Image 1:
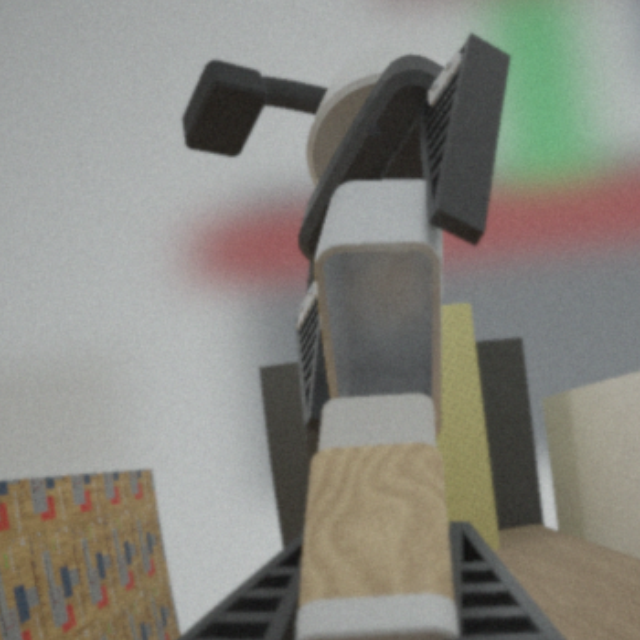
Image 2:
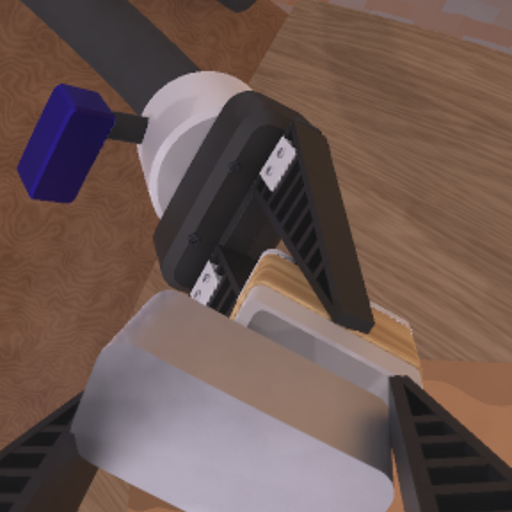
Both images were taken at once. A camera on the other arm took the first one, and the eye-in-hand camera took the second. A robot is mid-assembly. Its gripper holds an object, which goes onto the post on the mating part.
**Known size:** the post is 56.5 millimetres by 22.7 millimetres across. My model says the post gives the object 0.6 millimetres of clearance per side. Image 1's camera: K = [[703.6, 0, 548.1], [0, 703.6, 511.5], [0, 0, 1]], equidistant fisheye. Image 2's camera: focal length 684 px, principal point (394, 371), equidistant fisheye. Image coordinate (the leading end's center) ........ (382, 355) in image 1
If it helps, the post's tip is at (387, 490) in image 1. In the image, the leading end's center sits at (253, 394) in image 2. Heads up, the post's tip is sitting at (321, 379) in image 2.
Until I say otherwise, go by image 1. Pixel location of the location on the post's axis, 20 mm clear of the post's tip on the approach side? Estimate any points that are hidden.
(387, 431)
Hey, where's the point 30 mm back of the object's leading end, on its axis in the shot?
(388, 286)
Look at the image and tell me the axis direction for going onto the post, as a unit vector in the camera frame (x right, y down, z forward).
[0.15, 0.76, -0.63]
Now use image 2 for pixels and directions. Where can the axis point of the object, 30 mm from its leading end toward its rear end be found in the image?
(229, 461)
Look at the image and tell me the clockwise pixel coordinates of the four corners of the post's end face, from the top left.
(249, 295), (430, 393), (387, 454), (211, 365)
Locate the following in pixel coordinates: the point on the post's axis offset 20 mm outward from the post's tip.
(319, 412)
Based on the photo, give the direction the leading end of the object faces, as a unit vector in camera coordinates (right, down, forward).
[-0.03, -0.40, 0.92]
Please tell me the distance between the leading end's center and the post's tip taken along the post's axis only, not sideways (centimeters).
2.8 cm
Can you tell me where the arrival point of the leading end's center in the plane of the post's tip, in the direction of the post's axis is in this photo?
(265, 349)
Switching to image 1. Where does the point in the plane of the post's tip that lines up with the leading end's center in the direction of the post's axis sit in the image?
(380, 434)
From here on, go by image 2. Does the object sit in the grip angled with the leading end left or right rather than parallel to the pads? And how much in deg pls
Right, 4°
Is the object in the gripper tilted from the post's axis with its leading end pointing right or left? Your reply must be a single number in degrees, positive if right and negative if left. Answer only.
2
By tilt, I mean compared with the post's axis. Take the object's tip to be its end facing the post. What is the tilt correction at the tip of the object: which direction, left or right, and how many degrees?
Left, 2°
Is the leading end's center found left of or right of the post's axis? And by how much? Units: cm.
Left, 1.6 cm
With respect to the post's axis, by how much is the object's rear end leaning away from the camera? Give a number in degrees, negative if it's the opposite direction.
1
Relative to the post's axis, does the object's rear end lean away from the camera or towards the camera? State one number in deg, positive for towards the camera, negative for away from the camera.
-1
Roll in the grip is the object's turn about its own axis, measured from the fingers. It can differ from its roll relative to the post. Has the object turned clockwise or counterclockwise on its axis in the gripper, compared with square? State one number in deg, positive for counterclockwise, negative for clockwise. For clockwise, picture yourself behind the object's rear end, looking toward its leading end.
-30
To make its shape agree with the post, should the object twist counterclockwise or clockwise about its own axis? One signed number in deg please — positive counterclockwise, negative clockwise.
-1
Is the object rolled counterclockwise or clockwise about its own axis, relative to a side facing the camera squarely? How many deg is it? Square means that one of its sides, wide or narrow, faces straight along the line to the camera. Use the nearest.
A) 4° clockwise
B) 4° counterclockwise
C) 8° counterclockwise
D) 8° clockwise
D
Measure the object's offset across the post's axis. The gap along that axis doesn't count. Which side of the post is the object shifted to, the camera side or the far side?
The camera side, 6 mm.
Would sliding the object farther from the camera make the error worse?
No
